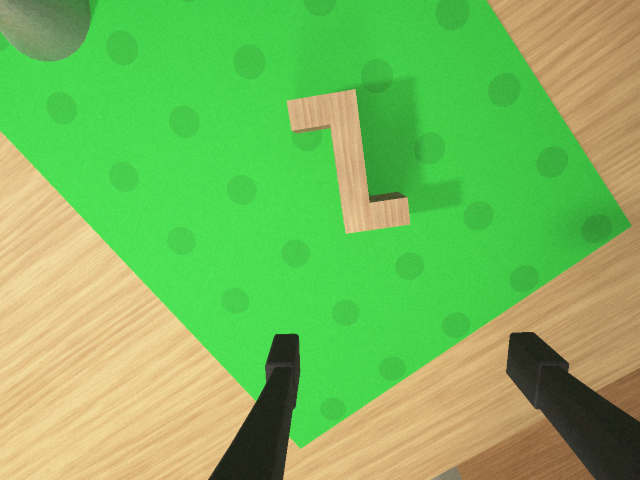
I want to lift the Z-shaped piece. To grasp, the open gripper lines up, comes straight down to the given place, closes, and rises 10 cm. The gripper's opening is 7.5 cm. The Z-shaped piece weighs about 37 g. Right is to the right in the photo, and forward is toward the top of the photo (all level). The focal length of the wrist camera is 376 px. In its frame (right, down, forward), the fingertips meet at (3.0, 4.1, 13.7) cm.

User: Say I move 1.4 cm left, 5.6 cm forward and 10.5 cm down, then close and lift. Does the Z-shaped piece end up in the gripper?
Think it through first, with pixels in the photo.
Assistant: Open fingertips: (288, 180) and (413, 178)
Their height above the table: 1.7 cm
Way in: clear.
The fingers overlap it by 1.4 cm from their tips.
Width at the pads: 1.7 cm
Once gripped, the pads press on it head-on.
Weight: about 37 g
Center of mass: (349, 163), 0.9 cm horizontally from the middle of where it's gripped
The pads can hold that.
Answer: Yes.

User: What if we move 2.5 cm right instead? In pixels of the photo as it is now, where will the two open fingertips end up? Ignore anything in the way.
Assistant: (369, 355) and (578, 354)

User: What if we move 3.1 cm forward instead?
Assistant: (298, 273) and (517, 271)

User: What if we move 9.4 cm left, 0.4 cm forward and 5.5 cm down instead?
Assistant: (124, 288) and (270, 286)

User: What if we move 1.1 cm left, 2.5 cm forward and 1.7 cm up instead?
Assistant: (260, 310) and (506, 308)
